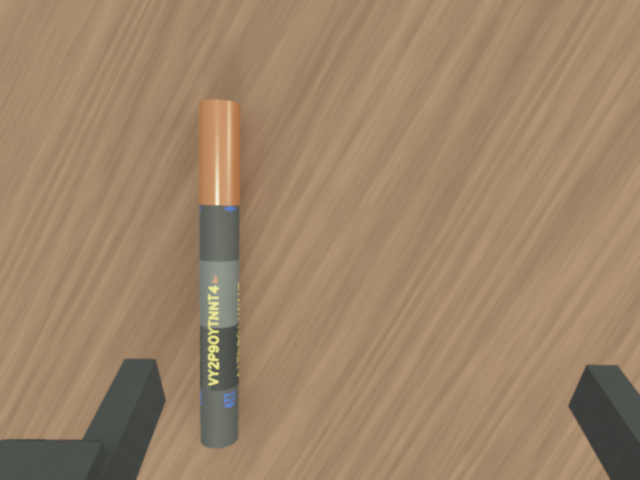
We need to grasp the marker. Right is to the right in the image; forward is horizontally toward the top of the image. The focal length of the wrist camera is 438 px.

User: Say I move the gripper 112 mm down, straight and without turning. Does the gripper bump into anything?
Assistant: Yes

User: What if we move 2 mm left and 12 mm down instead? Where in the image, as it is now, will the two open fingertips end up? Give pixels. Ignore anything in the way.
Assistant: (171, 353) and (532, 358)

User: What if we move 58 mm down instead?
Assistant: (225, 304) and (474, 308)
